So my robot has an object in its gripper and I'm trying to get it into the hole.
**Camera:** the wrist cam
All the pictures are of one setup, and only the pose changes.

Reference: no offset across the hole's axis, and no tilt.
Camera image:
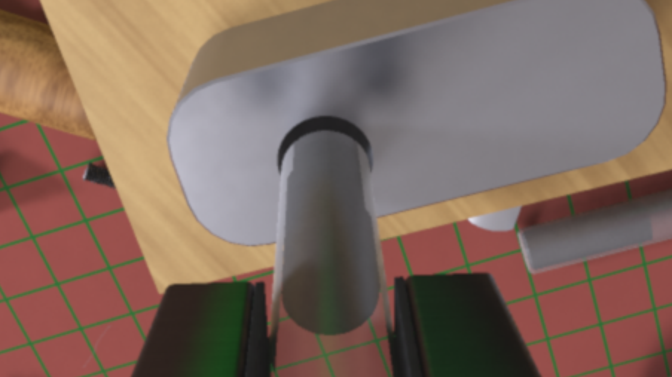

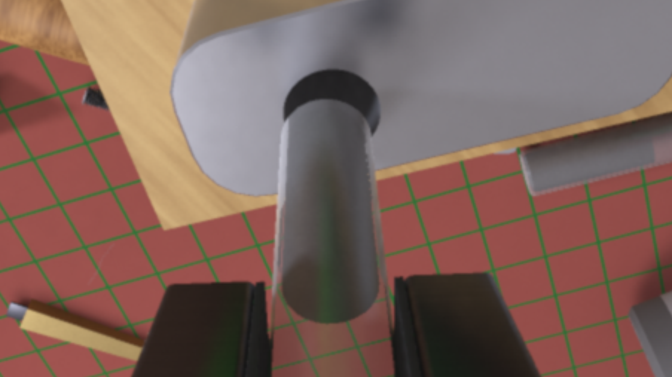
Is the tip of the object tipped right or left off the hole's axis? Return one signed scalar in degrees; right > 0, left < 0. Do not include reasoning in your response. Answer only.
0.3

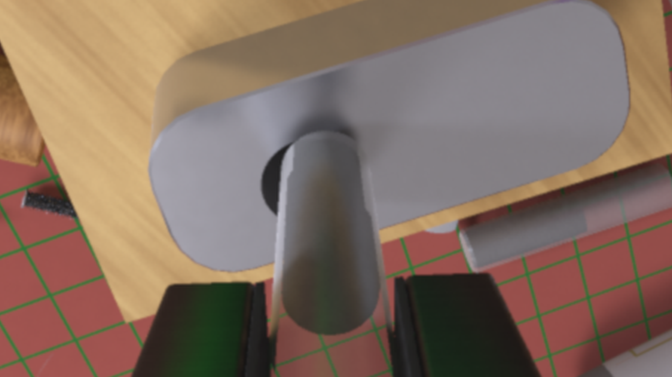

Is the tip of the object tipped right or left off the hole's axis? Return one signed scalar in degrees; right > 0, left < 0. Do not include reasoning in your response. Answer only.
7.1

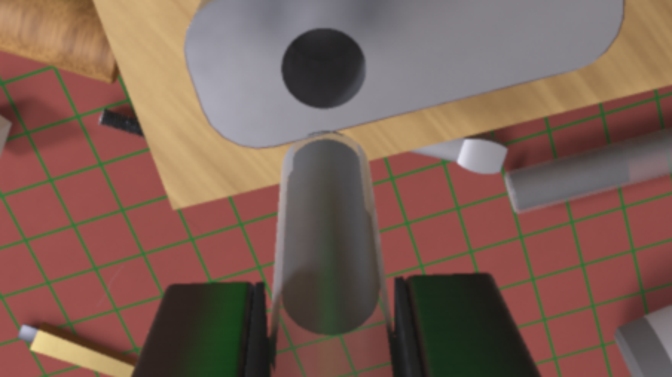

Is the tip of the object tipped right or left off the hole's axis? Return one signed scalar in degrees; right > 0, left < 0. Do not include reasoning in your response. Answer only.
0.0

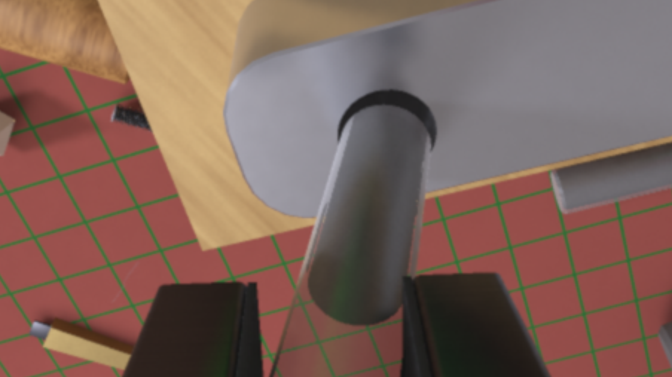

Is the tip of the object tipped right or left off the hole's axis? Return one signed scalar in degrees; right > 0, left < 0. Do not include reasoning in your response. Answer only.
10.0

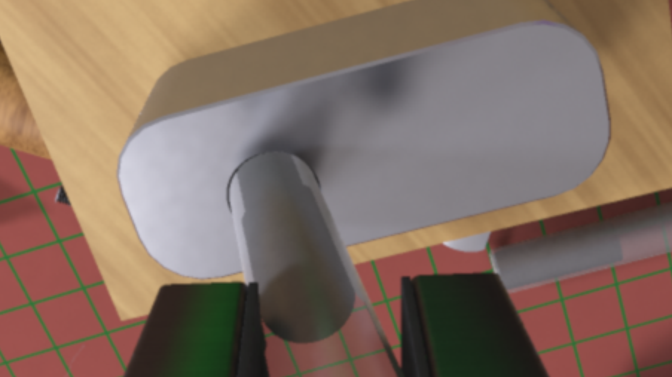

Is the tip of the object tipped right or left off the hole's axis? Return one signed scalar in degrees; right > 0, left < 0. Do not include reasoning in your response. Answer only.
-8.4

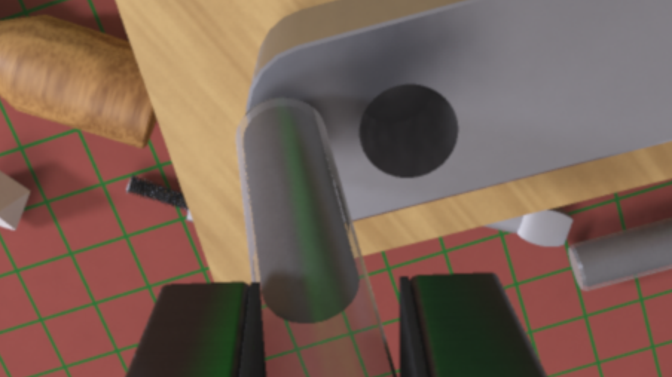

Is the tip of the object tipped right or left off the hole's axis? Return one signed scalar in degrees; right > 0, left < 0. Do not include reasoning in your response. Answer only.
-6.2

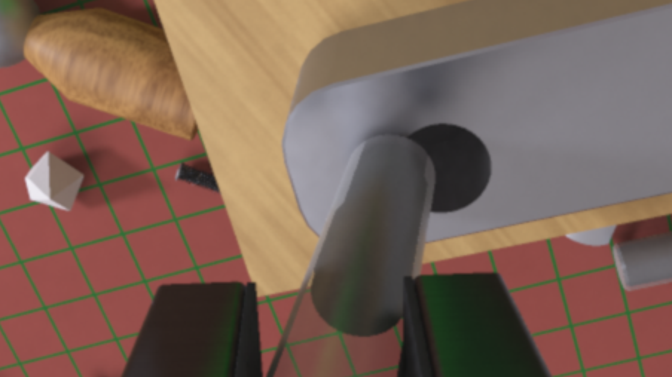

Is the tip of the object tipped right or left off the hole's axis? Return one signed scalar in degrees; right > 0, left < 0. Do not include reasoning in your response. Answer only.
6.5
